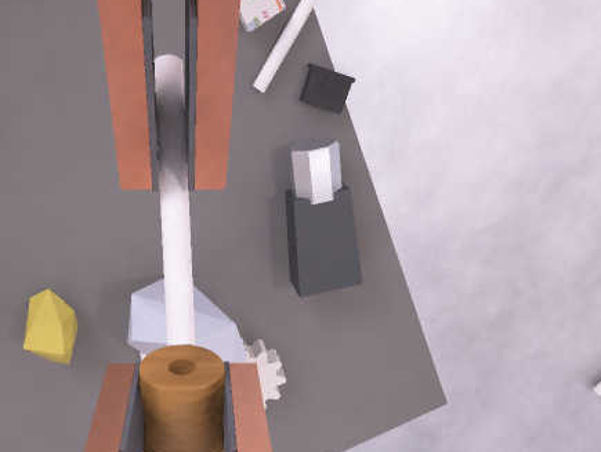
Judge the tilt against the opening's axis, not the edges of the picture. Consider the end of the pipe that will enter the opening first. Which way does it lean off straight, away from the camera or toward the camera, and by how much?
Toward the camera, 34°

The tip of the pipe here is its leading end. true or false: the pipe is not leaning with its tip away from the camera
true

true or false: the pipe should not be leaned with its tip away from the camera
false
